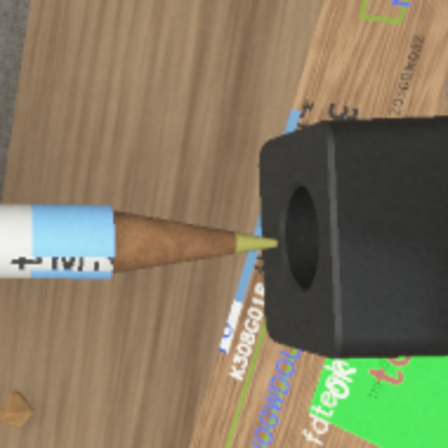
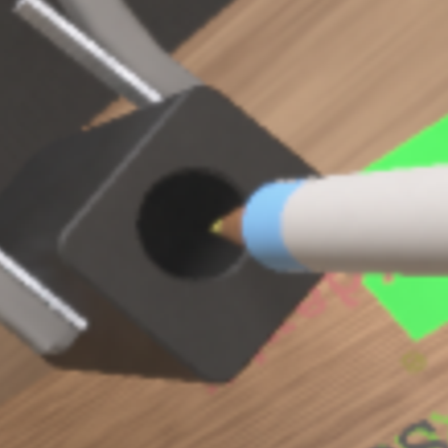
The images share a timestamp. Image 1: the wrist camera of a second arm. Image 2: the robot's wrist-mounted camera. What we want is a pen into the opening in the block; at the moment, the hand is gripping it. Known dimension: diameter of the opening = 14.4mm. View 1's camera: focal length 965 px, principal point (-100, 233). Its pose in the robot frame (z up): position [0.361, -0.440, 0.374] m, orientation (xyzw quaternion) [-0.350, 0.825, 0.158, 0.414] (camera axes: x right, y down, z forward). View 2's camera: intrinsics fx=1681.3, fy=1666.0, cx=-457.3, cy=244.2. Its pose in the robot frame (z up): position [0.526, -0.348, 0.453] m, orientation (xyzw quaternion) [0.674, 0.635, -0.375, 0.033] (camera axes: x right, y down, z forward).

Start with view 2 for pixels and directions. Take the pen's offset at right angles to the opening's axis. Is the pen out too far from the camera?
Yes
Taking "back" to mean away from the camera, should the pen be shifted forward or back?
forward
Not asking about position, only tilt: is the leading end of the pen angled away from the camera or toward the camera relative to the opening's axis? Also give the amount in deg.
Away, 1°
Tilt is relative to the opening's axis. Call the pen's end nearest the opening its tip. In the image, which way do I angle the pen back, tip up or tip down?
Tip down
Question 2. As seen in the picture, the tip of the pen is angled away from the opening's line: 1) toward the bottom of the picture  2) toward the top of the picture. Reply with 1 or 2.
2
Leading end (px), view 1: (275, 243)
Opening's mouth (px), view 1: (298, 237)
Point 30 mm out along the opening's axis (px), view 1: (81, 244)
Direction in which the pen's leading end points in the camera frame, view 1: [1.00, 0.01, -0.09]
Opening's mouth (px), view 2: (196, 225)
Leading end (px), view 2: (216, 228)
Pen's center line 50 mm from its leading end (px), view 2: (396, 222)
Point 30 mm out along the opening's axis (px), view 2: (291, 210)
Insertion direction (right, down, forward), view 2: [0.03, 0.05, 1.00]
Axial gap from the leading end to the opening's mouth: 2.6 mm
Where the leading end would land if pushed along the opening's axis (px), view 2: (209, 229)
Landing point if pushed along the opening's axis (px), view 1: (294, 242)
